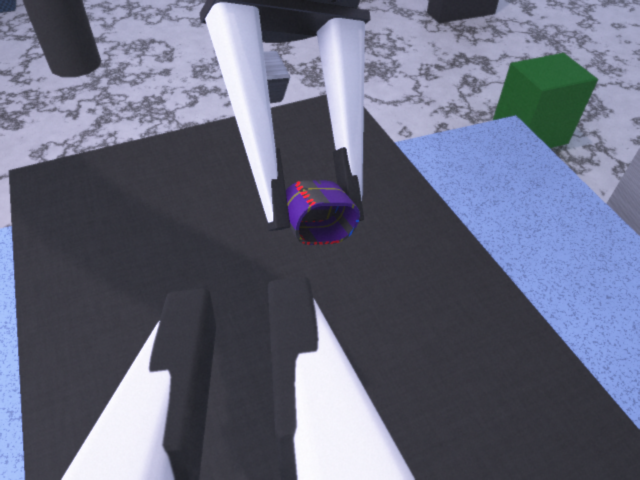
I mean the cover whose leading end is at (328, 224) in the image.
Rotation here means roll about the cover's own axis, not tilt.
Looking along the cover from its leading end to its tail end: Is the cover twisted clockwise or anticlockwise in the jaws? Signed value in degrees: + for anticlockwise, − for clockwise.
-2
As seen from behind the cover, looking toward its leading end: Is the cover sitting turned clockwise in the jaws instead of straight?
no
